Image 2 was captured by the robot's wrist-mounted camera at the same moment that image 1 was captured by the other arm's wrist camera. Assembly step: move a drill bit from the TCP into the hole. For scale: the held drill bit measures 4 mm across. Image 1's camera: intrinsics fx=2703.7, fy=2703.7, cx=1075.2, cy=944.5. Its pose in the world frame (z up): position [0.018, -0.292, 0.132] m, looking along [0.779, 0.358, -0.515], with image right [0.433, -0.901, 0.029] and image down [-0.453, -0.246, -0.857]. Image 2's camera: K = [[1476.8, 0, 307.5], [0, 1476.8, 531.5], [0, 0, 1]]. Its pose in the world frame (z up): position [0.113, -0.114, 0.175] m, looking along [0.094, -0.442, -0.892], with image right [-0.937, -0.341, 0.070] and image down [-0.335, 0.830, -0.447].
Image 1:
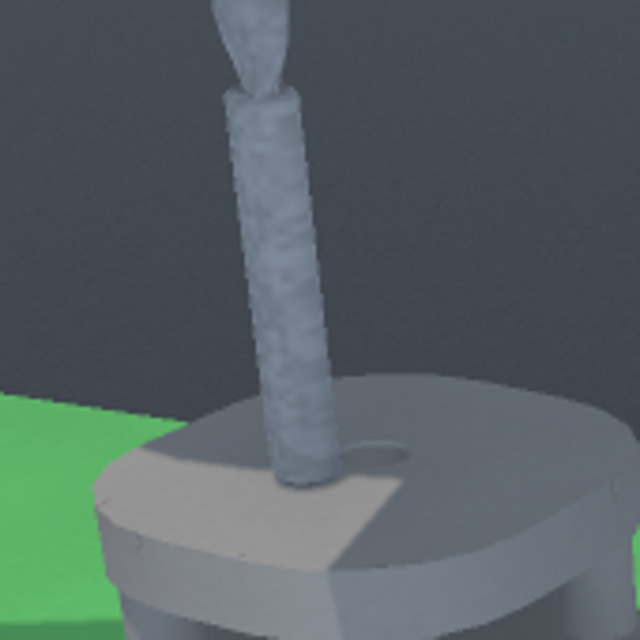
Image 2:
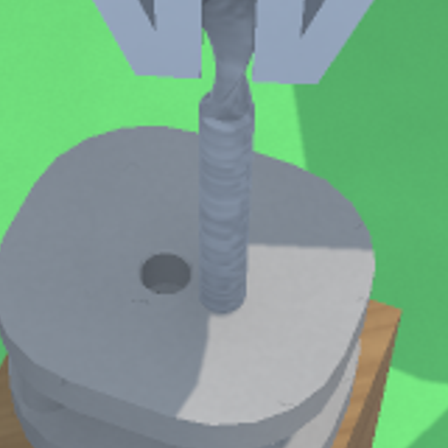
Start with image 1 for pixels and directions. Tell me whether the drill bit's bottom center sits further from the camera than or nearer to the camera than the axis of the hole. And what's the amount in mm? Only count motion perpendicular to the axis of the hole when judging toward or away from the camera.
nearer, 3.7 mm

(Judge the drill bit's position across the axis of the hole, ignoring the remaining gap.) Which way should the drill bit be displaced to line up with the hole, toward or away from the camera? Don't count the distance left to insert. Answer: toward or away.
away
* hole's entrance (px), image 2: x=165, y=271
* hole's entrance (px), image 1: x=372, y=453

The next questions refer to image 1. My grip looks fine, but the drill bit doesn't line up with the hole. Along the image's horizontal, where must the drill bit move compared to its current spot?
To the right of it.
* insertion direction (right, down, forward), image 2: [-0.07, 0.45, 0.89]
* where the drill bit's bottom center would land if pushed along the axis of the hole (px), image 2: x=222, y=297
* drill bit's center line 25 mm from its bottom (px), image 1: x=256, y=56
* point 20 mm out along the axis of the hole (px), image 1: x=337, y=129
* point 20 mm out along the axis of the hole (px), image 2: x=161, y=108
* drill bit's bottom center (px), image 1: x=307, y=477
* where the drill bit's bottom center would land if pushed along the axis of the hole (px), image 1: x=307, y=479
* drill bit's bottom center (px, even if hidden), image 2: x=222, y=296
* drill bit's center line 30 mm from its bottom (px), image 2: x=228, y=33
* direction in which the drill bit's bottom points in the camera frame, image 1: [-0.03, 0.86, 0.51]

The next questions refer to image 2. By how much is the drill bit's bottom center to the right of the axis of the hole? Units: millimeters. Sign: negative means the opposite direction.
4.8

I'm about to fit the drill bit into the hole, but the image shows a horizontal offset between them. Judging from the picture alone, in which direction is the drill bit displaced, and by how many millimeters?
Right, 4.8 mm.
